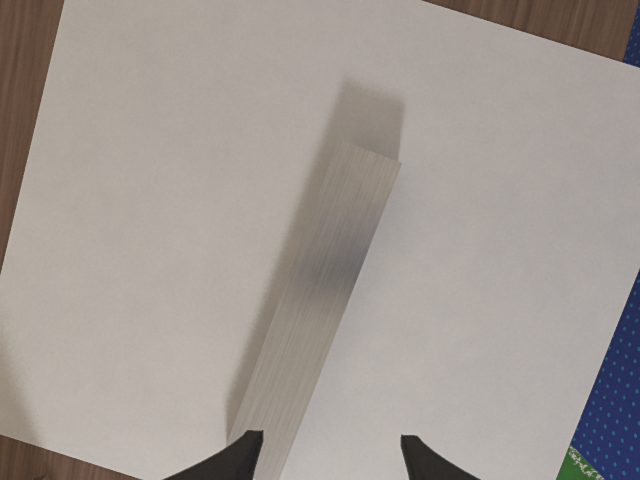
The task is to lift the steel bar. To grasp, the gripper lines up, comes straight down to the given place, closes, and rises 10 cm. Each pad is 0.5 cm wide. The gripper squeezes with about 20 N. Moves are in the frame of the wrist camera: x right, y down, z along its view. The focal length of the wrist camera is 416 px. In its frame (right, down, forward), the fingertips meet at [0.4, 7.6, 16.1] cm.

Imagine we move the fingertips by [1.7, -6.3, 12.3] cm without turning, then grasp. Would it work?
No

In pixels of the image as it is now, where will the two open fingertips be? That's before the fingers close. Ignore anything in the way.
[312, 258] and [390, 260]

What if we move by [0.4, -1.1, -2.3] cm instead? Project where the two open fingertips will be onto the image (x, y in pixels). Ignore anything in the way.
[267, 435] and [427, 440]

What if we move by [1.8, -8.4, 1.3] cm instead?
[310, 221] and [437, 222]

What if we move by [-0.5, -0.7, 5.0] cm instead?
[266, 375] and [371, 377]

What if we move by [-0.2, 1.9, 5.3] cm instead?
[272, 425] and [376, 428]

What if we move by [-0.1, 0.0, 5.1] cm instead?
[274, 389] and [378, 391]

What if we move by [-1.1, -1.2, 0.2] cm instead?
[235, 402] and [371, 406]
